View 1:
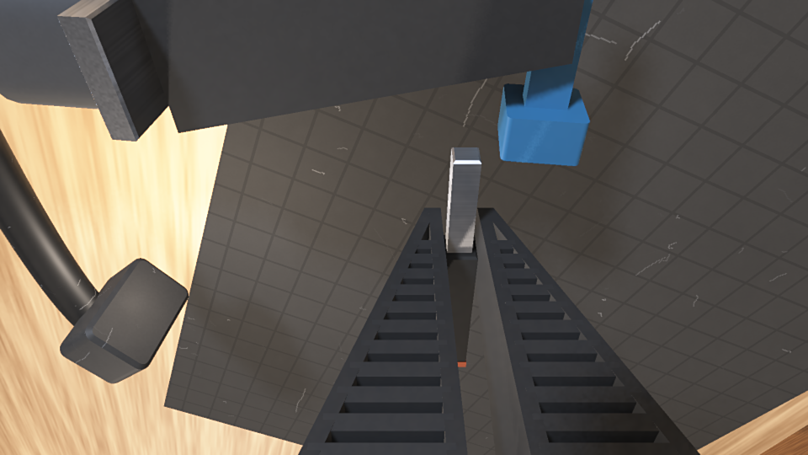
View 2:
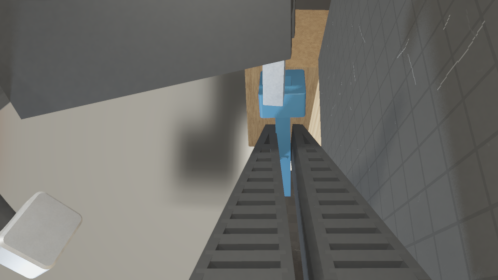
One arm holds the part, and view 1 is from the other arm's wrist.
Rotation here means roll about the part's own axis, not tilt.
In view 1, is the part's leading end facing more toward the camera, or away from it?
Away

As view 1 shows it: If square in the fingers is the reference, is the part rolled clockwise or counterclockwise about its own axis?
Counterclockwise

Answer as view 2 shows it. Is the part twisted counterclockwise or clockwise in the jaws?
Clockwise

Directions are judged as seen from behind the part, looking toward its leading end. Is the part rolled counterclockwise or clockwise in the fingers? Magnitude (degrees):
4 degrees counterclockwise
